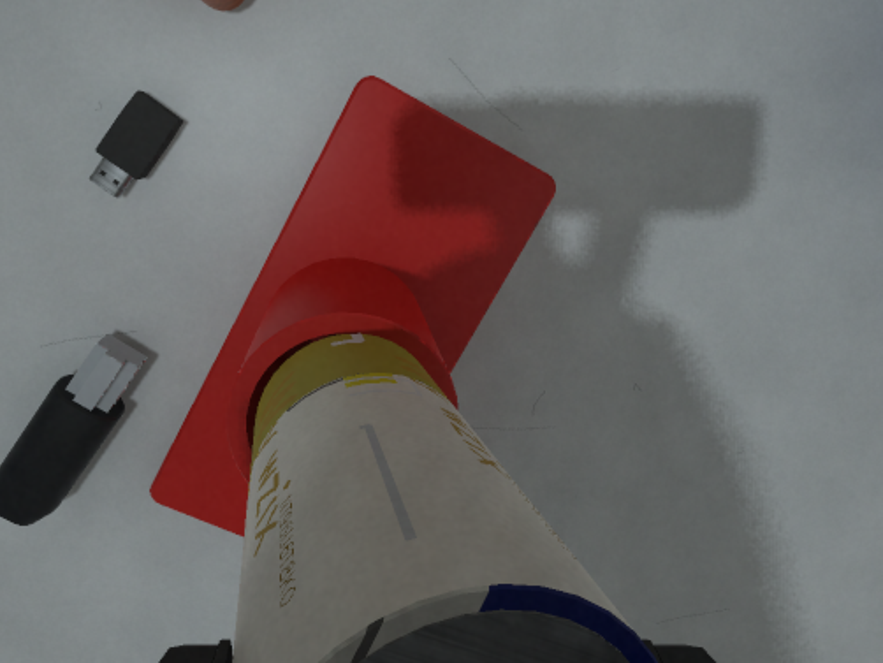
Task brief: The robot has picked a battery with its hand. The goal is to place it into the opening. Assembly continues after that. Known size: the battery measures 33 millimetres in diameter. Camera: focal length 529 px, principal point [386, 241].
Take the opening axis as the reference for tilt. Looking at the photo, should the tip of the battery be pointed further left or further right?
It should be pointed further right.

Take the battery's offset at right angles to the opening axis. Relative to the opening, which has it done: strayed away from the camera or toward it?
toward

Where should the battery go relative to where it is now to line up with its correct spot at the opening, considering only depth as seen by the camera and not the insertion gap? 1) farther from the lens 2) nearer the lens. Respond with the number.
1

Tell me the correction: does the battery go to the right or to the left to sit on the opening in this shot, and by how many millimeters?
To the left, 0.9 millimeters

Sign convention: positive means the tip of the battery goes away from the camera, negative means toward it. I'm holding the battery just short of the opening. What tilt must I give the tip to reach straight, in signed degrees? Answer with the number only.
-5
